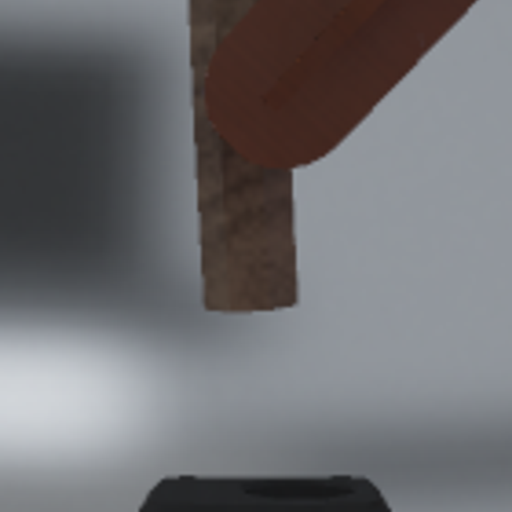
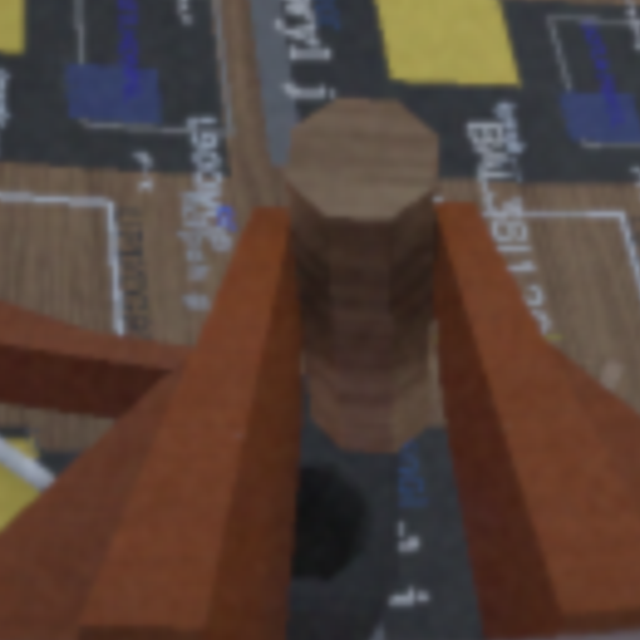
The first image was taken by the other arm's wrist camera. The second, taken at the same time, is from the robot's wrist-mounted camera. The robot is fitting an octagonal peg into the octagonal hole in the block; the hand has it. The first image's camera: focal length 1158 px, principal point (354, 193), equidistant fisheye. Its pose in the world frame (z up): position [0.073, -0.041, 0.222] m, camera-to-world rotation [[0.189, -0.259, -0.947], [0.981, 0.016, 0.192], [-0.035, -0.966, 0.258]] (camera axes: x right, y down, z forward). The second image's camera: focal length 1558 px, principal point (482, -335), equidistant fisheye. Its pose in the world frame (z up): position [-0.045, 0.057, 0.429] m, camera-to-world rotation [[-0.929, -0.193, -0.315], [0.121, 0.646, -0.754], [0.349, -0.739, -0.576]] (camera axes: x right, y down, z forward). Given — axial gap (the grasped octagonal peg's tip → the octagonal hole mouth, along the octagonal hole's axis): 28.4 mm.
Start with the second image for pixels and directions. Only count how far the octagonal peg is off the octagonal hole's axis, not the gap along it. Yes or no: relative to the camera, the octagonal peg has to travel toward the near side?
Yes

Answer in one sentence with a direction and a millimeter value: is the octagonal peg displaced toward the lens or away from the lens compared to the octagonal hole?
It is displaced 8.4 mm away from the lens.

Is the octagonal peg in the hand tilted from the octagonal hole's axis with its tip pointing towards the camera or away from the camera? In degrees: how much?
1° towards
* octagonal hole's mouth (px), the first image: (300, 488)
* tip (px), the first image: (252, 304)
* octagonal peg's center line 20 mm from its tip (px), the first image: (245, 177)
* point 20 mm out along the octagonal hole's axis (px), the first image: (299, 359)
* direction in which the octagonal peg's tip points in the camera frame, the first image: [0.05, 1.00, 0.06]
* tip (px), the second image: (372, 400)
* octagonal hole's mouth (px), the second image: (306, 520)
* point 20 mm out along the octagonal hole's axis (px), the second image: (319, 472)
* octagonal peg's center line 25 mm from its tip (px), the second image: (367, 303)
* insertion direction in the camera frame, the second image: [-0.18, 0.76, 0.62]
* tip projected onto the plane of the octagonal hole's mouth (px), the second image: (347, 476)
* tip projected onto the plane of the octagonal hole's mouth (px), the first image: (252, 482)

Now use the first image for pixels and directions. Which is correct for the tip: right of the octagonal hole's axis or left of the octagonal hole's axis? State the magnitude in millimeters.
7.4 mm left

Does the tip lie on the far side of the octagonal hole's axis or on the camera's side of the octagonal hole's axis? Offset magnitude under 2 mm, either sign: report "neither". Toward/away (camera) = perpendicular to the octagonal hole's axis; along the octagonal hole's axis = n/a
far side
